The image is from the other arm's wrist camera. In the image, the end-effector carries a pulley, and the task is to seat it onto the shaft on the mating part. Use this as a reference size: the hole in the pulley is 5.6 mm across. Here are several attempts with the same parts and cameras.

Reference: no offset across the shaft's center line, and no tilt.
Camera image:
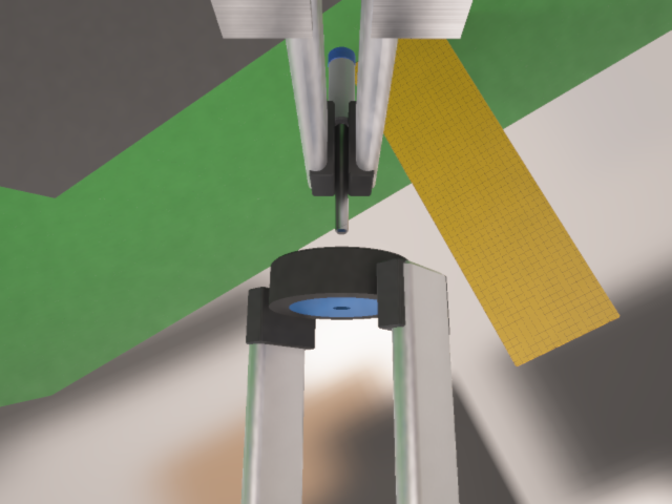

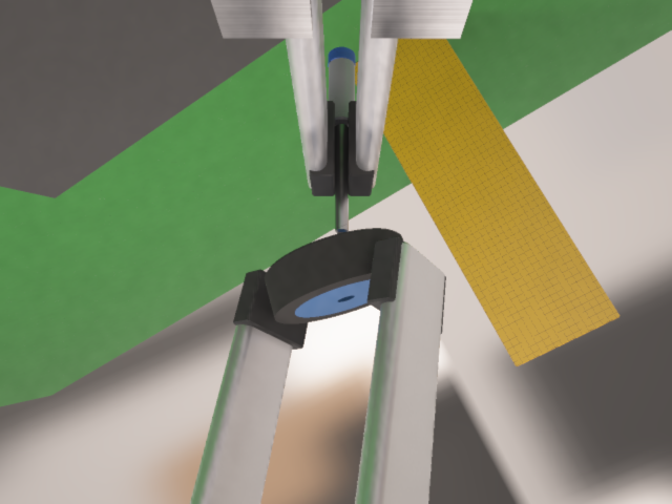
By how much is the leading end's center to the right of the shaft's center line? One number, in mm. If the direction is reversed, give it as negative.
-2.5
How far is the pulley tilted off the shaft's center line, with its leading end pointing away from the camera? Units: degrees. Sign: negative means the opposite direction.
+1.9
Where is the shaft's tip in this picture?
(341, 233)
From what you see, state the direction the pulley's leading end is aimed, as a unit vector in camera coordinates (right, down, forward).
[-0.29, -0.90, 0.31]
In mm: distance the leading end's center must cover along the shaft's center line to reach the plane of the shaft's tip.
9.5 mm
